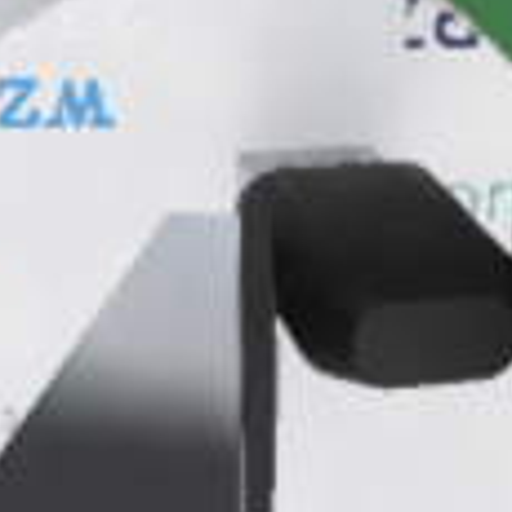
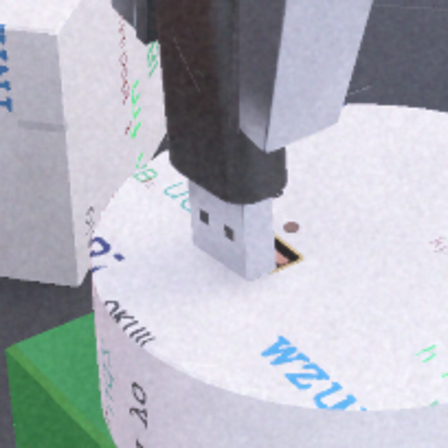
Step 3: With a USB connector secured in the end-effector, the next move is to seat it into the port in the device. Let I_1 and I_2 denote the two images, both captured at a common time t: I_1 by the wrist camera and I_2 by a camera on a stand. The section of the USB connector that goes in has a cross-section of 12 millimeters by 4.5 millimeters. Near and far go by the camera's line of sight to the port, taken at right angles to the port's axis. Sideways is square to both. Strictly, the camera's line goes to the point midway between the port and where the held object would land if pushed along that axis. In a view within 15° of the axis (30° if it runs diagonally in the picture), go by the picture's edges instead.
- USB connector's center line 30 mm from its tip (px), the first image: x=397, y=292
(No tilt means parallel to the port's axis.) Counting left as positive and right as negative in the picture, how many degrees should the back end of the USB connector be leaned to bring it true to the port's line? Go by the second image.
-2°
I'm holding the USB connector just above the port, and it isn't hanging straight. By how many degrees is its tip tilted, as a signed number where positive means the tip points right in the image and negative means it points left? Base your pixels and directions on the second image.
2°
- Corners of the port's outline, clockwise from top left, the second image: x=213, y=227, x=245, y=214, x=302, y=258, x=269, y=272
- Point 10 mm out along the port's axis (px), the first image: x=340, y=260
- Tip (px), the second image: x=234, y=257
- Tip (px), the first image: x=303, y=173
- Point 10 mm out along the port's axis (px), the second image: x=255, y=176
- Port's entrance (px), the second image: x=257, y=242
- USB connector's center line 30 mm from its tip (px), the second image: x=218, y=42
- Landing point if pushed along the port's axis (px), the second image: x=234, y=260
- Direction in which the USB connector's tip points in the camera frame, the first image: [-0.20, -0.17, 0.97]
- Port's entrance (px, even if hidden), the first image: x=319, y=222
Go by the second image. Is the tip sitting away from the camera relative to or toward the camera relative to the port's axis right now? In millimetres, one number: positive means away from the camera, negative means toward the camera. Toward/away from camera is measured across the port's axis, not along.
-3.9
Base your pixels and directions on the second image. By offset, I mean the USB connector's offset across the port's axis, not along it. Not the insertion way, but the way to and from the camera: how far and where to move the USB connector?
3.9 mm farther from the camera
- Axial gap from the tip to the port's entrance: 0.5 mm
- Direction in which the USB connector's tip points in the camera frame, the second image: [0.10, 0.85, 0.52]
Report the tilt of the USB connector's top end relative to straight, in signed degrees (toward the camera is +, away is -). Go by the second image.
-3°
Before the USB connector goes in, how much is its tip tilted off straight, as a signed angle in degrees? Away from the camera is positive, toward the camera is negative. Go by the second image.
-3°
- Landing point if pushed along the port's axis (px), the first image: x=302, y=171
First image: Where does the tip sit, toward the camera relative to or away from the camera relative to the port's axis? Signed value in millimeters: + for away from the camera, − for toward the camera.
-4.8
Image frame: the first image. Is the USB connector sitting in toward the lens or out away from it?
in
